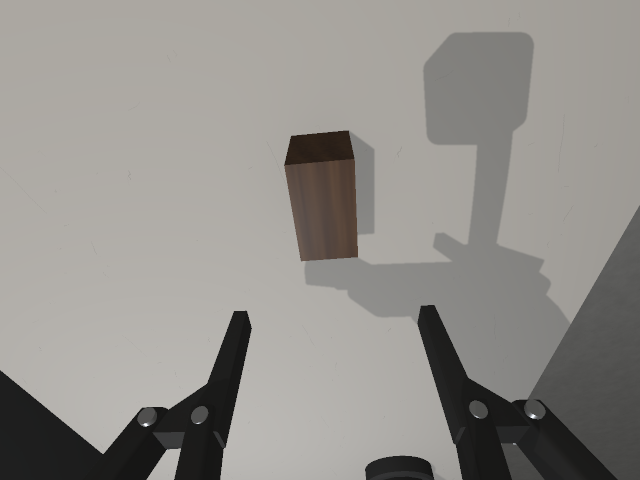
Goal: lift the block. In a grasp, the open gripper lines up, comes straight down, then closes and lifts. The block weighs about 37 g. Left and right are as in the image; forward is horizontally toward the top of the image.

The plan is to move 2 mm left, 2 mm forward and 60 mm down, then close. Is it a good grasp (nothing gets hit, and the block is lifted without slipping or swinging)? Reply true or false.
true

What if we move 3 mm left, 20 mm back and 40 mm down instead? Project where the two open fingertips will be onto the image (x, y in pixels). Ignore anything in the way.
[262, 285] and [387, 280]

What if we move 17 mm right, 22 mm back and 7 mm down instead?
[296, 340] and [444, 336]

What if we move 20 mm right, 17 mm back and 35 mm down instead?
[305, 287] and [435, 282]
